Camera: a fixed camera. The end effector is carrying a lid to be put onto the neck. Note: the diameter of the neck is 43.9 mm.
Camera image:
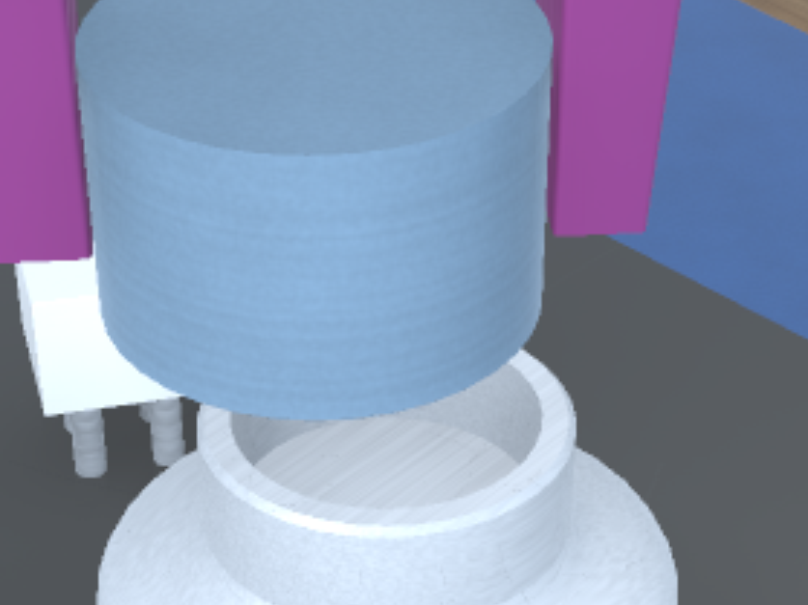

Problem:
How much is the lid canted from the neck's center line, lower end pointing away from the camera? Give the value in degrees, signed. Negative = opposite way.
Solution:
0
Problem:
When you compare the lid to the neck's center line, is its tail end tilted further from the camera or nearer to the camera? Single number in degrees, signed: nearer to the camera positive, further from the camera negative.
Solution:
0
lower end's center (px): (321, 295)
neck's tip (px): (386, 414)
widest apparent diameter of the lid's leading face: 440 px
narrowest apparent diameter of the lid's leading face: 236 px
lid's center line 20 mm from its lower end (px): (317, 131)
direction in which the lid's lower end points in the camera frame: [0.00, 0.75, 0.66]
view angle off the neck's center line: 55°
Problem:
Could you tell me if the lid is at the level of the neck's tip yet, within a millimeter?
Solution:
no
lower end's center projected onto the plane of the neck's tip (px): (325, 423)
